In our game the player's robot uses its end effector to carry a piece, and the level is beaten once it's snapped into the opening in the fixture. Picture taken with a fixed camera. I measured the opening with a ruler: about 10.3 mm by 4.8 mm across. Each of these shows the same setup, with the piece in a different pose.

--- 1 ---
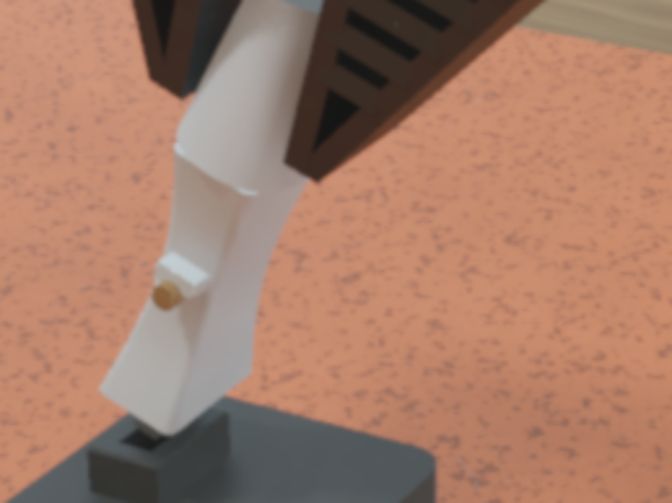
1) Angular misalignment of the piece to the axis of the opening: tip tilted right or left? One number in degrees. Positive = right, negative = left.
-16
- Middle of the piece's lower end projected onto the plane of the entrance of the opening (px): (165, 423)

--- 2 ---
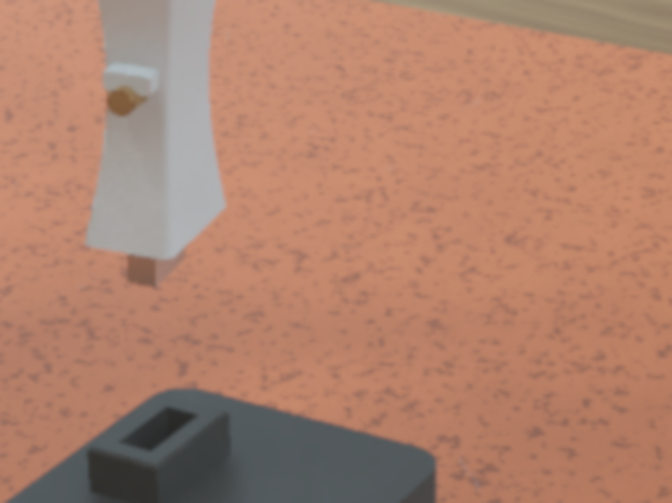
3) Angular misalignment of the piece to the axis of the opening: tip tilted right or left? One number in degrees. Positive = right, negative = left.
-3
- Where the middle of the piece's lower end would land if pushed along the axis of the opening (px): (164, 420)

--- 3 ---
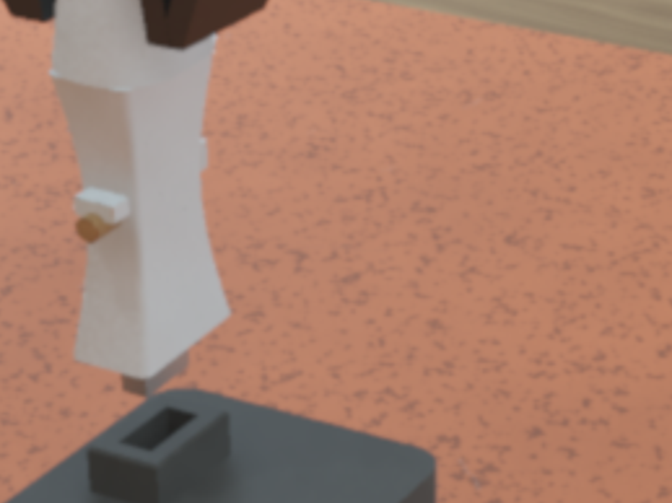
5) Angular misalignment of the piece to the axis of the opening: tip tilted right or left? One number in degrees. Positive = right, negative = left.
1
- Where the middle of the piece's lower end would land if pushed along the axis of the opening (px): (159, 428)

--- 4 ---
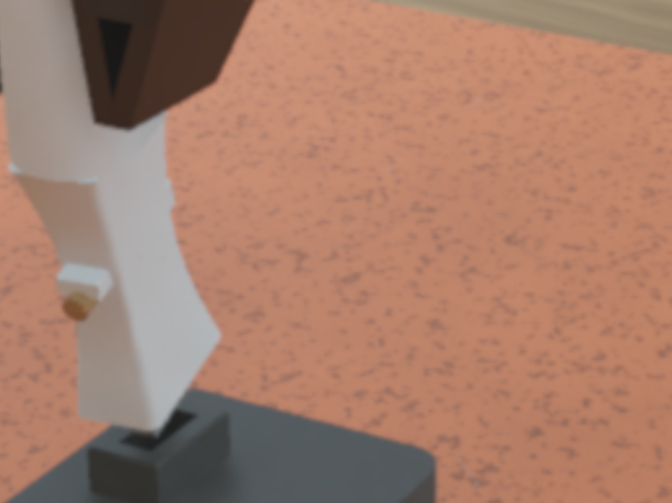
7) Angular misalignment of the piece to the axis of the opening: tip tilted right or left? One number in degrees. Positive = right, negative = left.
8
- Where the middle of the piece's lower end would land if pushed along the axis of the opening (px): (160, 428)
